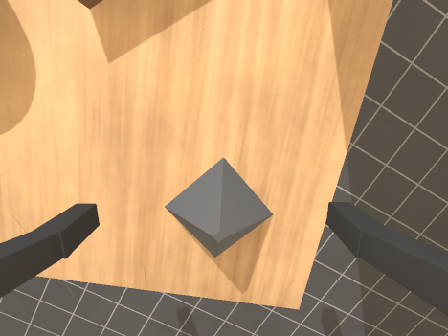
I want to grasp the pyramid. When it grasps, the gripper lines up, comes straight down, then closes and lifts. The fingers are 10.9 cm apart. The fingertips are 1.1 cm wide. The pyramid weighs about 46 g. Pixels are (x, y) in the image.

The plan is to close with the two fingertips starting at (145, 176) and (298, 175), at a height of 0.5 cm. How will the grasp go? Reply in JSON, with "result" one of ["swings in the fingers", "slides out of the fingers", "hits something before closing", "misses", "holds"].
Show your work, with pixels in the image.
Way in: clear.
The fingers overlap it by 1.4 cm from their tips.
They meet a corner or a slope.
That's too steep for friction to hold.
Answer: {"result": "slides out of the fingers"}
